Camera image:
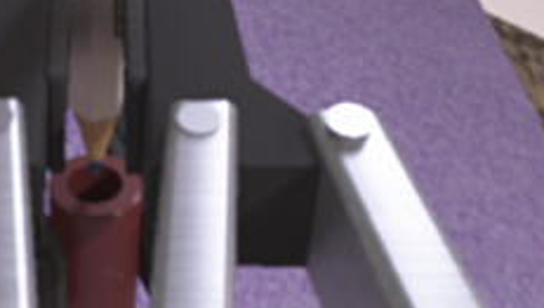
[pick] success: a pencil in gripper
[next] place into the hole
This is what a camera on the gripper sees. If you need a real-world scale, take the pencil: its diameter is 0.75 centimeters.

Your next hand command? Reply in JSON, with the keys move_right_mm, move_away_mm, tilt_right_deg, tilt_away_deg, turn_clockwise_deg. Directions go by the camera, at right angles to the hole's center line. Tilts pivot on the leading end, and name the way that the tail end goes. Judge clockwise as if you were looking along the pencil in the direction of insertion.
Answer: {"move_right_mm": 0.0, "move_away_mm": 0.2, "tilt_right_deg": 0, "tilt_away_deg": 0, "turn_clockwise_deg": 0}

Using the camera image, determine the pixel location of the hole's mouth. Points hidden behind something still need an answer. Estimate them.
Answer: (94, 183)

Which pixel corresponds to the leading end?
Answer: (95, 172)

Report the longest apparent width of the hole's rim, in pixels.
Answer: 57 px

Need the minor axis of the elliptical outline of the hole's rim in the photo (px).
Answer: 40 px

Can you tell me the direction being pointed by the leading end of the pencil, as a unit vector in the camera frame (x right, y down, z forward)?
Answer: [-0.02, 0.83, 0.56]

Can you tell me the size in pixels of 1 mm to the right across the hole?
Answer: 7.2

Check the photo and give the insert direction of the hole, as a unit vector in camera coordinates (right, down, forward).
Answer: [-0.02, 0.83, 0.56]

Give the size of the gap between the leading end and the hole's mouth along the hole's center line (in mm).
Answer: 2 mm

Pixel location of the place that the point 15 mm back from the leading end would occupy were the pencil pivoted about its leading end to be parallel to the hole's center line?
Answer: (96, 89)

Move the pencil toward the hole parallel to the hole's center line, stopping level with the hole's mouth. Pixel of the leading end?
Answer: (94, 184)
